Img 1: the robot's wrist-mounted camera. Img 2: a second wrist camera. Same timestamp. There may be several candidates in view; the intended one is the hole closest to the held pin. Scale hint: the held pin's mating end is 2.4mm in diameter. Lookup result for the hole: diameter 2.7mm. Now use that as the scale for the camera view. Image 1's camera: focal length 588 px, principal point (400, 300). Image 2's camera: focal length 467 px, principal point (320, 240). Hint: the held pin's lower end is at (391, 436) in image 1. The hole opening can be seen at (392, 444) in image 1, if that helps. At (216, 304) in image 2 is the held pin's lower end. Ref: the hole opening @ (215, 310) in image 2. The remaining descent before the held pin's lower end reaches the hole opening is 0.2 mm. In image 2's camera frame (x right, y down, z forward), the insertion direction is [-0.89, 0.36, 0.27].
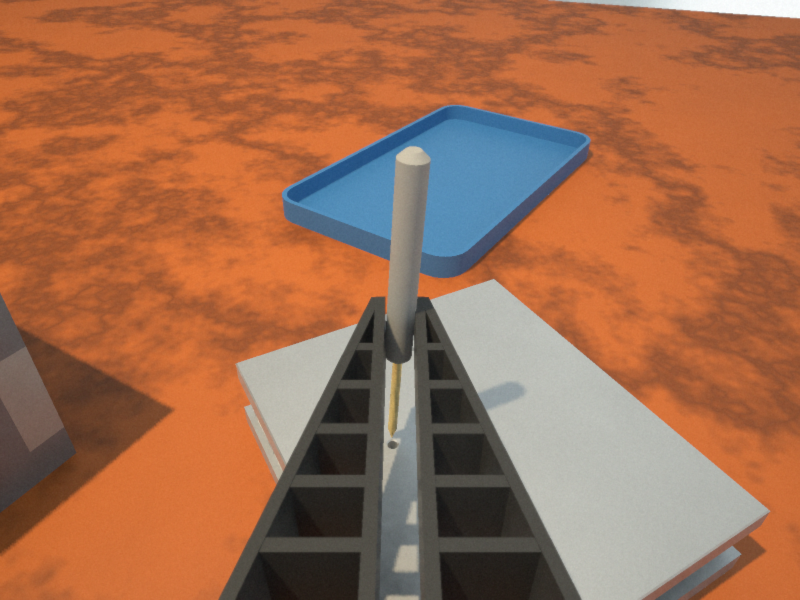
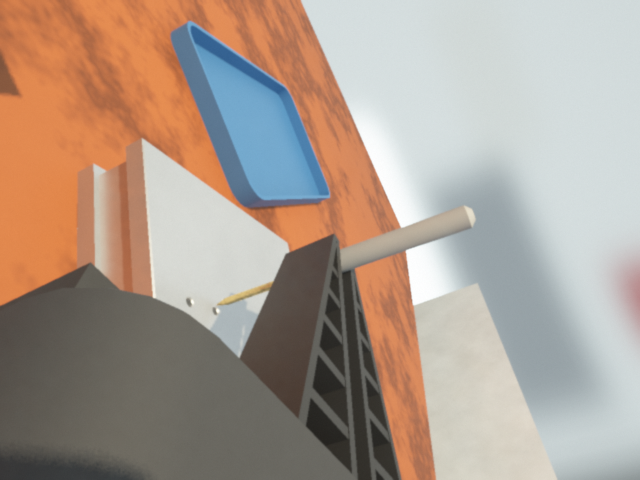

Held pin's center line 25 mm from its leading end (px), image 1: (396, 369)

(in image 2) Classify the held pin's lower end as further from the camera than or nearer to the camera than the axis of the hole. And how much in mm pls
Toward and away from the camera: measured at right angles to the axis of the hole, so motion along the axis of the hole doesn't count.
1.7 mm further
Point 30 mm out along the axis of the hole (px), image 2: (301, 278)
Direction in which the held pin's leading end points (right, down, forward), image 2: [-0.91, 0.34, 0.24]
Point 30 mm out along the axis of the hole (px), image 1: (394, 361)
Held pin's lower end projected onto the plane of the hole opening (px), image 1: (391, 437)

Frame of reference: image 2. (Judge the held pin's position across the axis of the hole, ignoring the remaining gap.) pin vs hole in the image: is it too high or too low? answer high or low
high

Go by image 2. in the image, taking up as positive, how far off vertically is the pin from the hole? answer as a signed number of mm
+1.6 mm

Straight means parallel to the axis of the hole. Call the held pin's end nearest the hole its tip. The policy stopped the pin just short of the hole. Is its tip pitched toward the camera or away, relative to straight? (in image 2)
Its tip is pitched toward the camera.
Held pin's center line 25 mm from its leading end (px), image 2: (288, 279)

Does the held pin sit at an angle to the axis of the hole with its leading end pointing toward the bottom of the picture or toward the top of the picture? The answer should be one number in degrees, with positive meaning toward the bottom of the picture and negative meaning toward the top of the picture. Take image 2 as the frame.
-1.6

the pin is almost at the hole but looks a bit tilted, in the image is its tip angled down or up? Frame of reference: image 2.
its tip is angled up.
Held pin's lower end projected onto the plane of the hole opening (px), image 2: (216, 305)

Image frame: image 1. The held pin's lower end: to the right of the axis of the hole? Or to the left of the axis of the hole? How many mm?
0.3 mm left
